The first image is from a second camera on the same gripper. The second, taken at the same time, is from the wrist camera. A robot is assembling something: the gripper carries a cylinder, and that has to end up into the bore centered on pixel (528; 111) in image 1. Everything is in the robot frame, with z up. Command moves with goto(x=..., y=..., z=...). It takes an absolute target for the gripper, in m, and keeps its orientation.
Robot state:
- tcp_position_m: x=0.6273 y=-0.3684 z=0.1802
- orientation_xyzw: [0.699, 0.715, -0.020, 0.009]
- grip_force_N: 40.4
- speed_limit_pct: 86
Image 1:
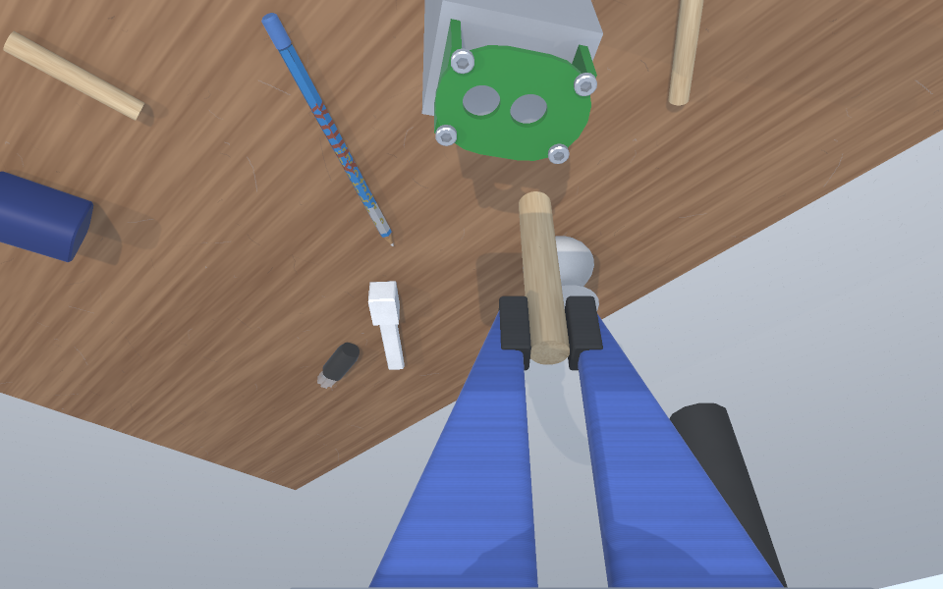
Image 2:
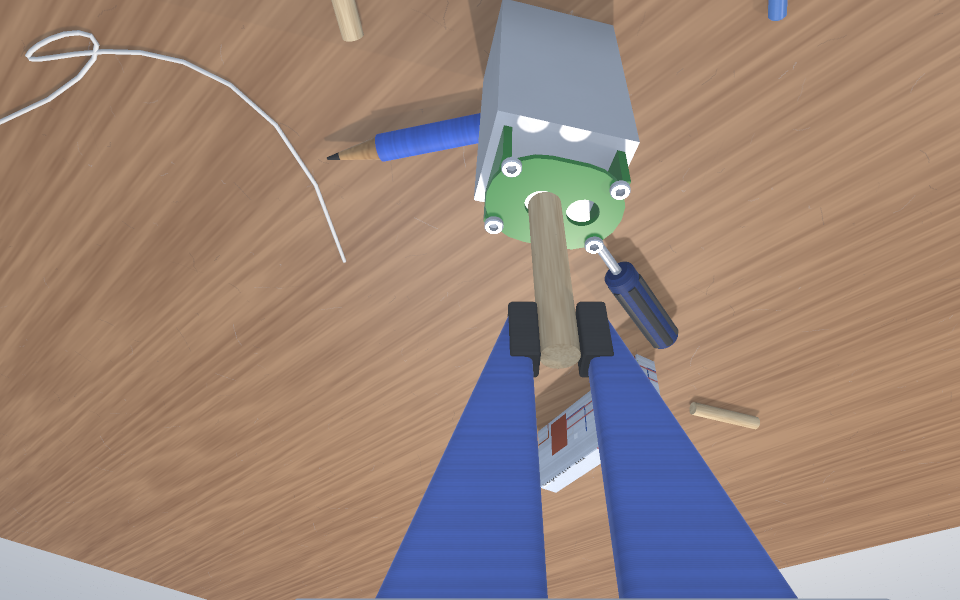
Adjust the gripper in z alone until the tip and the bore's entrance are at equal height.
goto(x=0.6273, y=-0.3684, z=0.1574)

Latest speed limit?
86%

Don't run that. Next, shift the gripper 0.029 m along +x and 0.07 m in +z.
goto(x=0.6563, y=-0.3684, z=0.2502)
